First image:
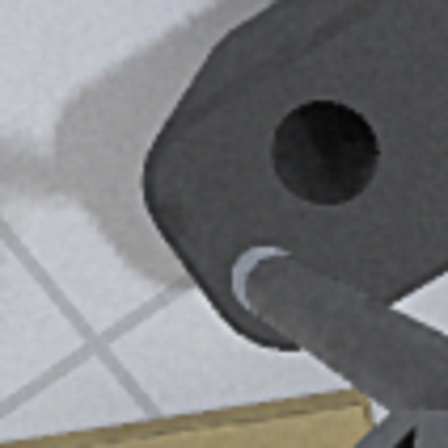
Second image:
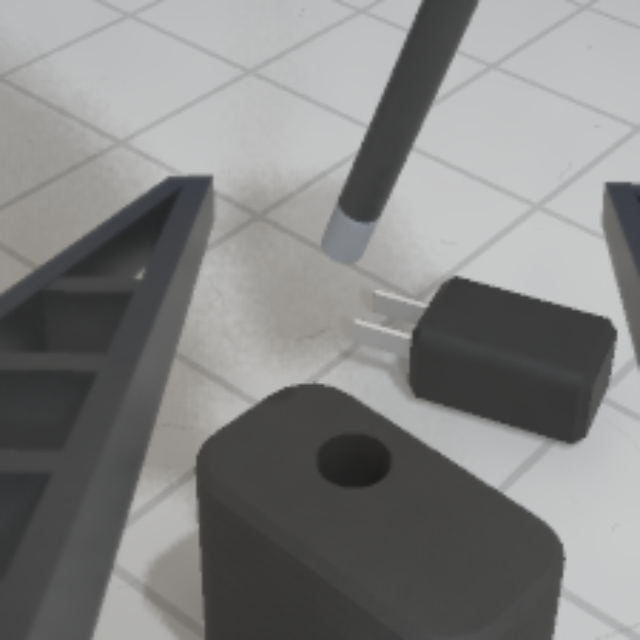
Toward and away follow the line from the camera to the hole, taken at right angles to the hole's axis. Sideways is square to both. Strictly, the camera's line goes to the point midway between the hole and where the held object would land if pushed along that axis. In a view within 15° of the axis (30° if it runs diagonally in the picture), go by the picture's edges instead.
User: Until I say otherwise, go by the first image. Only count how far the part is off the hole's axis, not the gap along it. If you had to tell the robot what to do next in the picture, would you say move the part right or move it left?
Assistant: I'd say move it right.
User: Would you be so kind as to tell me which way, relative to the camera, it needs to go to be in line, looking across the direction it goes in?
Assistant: Toward the camera
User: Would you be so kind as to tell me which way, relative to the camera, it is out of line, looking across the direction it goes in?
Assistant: Away from the camera
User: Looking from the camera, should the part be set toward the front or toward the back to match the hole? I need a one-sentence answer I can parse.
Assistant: It should be set toward the front.
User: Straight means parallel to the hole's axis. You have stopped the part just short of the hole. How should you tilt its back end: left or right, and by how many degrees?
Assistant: Left, 10.4°
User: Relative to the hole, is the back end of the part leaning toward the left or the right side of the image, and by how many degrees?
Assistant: Toward the right side, 10.4 degrees
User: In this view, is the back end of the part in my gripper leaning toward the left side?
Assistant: No
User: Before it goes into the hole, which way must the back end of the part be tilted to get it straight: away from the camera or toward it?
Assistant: The back end must be tilted 16.5° away from the camera.
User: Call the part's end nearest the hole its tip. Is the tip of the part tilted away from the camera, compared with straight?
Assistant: Yes
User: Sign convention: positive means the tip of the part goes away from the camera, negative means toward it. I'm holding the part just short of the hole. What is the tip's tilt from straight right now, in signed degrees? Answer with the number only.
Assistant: 16.5
